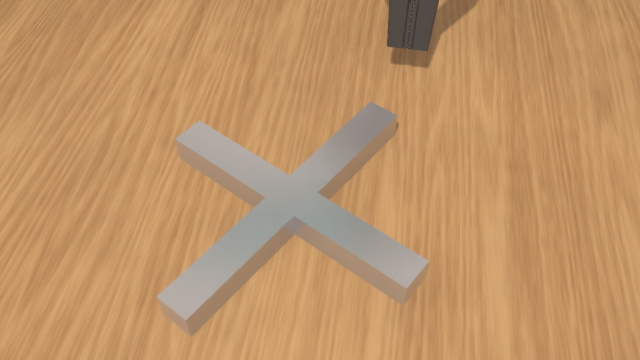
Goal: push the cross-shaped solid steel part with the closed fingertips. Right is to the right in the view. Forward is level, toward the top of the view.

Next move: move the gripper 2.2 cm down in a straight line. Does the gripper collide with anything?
Yes
